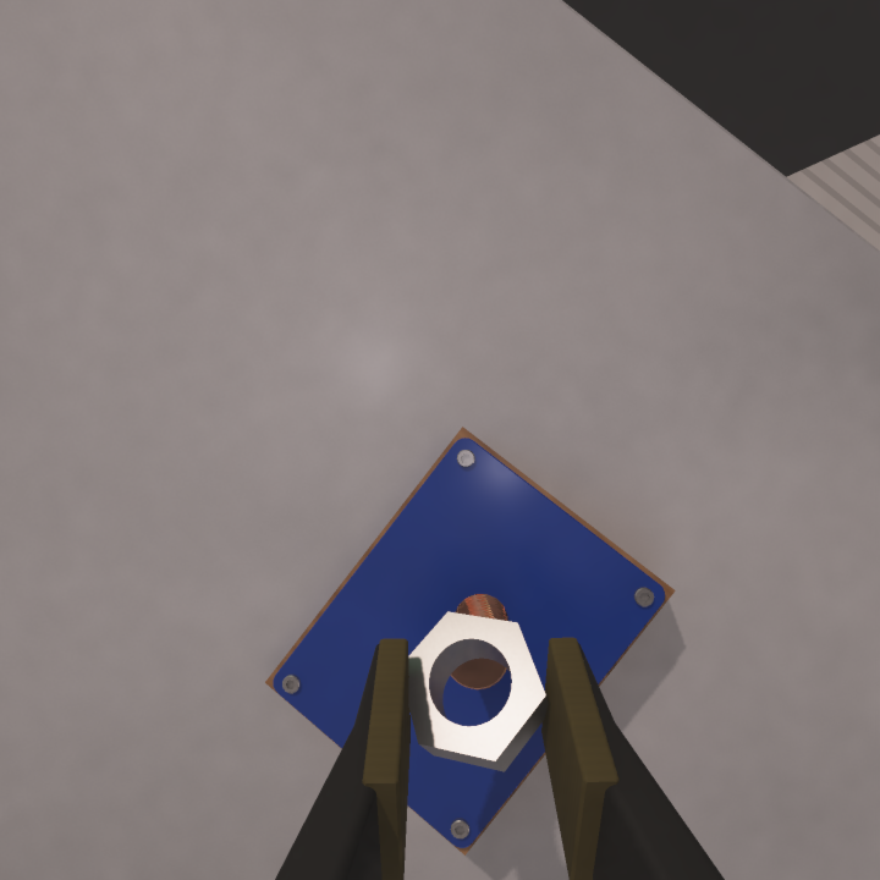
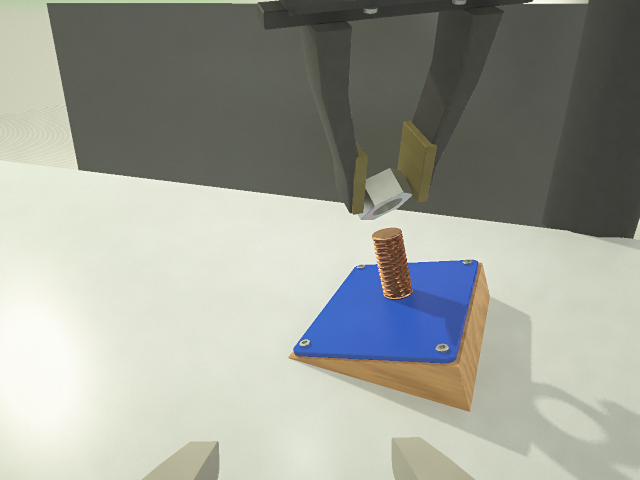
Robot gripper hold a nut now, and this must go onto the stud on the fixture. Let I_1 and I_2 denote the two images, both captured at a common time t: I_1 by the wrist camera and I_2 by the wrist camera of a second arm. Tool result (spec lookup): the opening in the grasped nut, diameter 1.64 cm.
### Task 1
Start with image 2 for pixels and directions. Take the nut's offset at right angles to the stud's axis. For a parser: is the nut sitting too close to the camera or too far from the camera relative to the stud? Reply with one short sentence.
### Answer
It is too close to the camera.
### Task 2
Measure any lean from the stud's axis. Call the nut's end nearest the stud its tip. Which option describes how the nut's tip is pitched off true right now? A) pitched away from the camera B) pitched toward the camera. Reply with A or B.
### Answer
B
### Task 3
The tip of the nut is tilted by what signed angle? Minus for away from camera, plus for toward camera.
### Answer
+29°
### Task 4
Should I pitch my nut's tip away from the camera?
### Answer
Yes.
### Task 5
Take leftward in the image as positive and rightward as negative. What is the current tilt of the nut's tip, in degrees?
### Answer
-17°
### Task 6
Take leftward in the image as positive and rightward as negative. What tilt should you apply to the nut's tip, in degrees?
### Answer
17°
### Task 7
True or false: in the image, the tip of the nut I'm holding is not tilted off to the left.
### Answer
True
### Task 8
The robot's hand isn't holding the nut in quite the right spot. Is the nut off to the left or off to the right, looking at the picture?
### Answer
It's off to the right.
